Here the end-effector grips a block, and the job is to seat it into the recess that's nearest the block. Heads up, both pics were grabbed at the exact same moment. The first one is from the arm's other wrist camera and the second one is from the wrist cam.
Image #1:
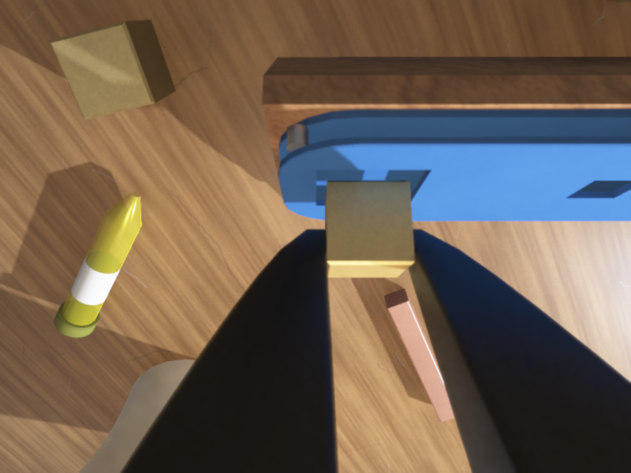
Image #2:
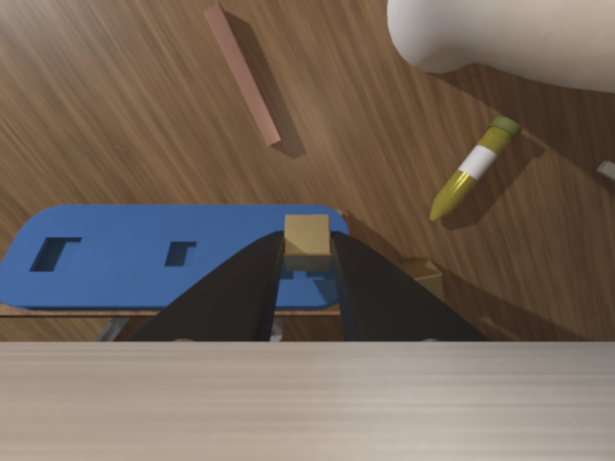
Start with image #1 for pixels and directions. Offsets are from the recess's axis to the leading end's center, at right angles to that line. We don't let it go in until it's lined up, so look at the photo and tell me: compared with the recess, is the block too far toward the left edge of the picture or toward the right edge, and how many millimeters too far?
Toward the left edge, 1.0 mm
